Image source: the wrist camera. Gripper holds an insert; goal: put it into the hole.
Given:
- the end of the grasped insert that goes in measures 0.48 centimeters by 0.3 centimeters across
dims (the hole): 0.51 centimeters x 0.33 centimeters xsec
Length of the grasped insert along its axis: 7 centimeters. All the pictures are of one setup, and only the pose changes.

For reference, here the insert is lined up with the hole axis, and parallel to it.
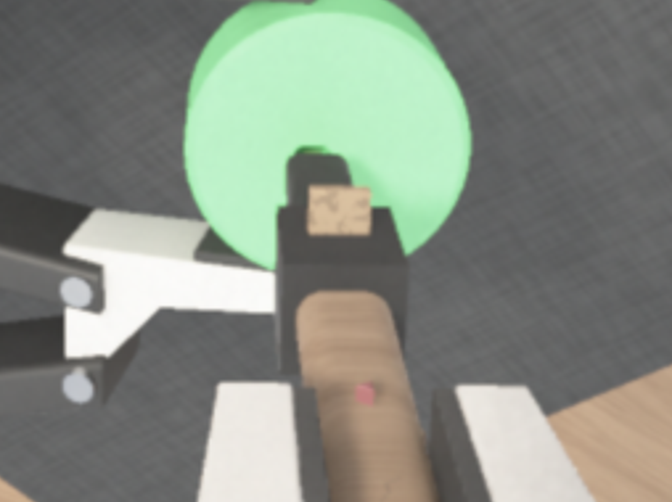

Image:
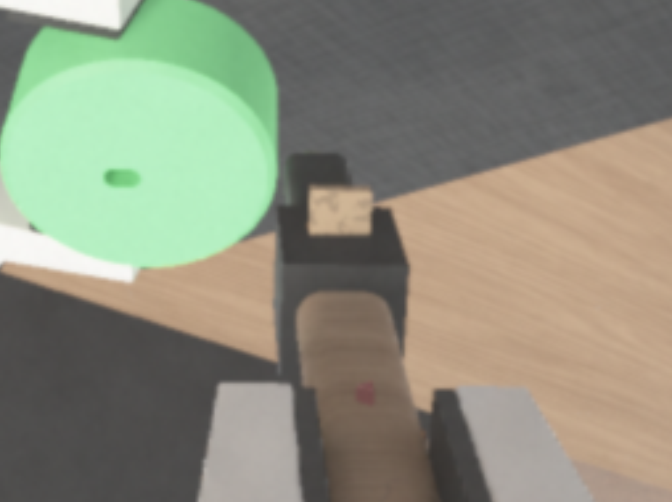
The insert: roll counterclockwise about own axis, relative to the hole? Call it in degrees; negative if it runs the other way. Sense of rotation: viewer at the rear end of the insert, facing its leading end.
0
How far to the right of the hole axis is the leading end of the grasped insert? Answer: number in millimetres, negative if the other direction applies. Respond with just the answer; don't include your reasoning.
24.3
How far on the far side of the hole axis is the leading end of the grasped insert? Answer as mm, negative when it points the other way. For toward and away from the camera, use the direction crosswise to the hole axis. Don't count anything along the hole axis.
-6.9
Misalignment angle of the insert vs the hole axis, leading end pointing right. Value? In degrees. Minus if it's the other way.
-1

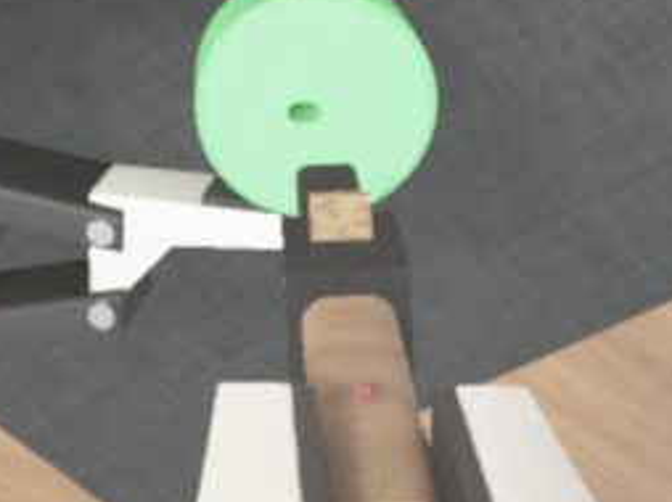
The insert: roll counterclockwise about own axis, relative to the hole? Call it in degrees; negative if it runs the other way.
4
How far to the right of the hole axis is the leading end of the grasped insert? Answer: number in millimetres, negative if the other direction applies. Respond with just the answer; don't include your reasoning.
0.8
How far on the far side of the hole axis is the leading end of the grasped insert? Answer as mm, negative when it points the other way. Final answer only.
-2.6
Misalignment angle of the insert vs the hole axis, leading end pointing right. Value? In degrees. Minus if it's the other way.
2
